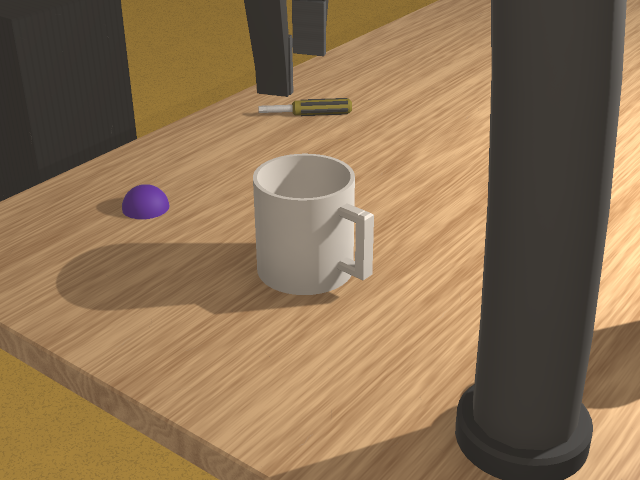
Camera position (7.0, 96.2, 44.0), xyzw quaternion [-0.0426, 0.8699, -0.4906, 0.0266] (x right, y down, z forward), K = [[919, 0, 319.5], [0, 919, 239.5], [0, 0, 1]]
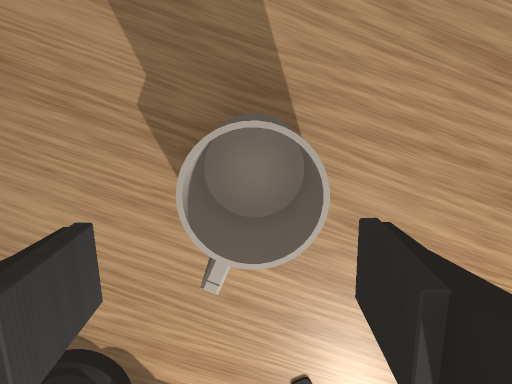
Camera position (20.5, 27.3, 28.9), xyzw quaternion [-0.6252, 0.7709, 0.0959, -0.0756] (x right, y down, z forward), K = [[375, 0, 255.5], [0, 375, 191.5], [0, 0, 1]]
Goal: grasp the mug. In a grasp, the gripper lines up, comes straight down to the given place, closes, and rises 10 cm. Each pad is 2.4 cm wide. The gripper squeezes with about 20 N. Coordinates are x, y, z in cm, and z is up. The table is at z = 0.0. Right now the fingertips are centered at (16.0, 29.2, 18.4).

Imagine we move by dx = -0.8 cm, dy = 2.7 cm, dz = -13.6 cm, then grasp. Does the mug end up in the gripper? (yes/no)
yes
